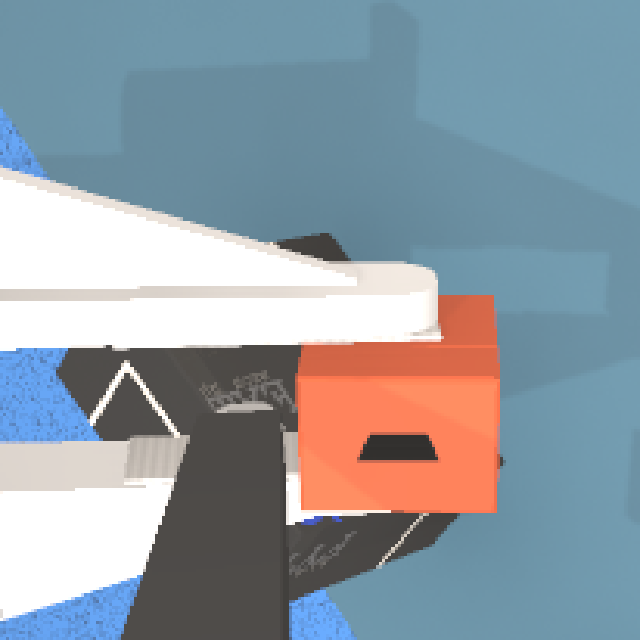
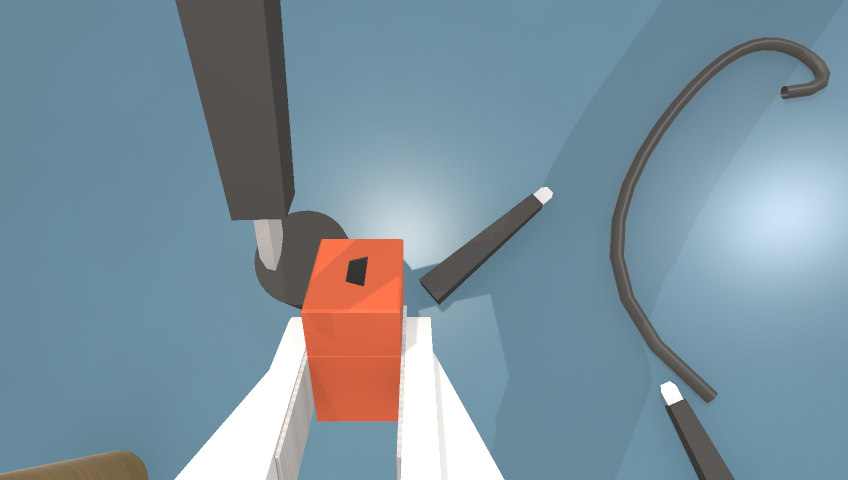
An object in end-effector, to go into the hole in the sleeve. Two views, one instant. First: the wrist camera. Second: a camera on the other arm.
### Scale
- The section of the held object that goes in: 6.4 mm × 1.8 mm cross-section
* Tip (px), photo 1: (247, 408)
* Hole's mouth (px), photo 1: (398, 447)
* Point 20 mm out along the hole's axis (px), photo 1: (393, 544)
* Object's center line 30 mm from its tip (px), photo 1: (225, 572)
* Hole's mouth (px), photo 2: (356, 270)
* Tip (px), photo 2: (273, 262)
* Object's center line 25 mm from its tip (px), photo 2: (240, 53)
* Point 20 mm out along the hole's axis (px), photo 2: (347, 151)
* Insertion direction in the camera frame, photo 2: [-0.01, 0.84, 0.55]
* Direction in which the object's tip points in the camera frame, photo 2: [-0.01, 0.86, 0.50]
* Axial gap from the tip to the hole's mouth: 11 mm
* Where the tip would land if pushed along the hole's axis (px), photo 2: (285, 327)
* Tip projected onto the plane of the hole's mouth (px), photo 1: (259, 363)

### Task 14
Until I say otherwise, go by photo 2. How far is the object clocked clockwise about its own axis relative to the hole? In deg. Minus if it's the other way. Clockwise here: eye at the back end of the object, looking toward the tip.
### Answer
-3

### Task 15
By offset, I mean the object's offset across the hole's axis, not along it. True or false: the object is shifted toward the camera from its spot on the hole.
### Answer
True

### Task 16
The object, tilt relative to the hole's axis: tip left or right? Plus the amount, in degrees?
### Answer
Left, 1 degree

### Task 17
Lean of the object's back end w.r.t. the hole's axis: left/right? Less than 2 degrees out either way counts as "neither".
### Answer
neither

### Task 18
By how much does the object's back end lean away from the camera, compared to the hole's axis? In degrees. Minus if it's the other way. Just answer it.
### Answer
3

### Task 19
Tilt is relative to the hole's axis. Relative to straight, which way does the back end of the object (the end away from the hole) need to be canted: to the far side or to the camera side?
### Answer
Camera side

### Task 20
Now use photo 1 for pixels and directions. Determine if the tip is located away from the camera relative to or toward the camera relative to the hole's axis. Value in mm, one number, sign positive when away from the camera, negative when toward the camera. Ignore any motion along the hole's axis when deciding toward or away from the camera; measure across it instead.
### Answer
-6

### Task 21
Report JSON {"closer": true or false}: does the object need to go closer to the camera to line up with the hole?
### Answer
{"closer": false}

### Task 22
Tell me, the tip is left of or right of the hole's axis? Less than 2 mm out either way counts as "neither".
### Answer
Left

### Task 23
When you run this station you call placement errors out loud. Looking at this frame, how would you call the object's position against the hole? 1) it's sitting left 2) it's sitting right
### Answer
1

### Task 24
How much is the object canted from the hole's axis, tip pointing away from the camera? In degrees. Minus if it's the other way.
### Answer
1
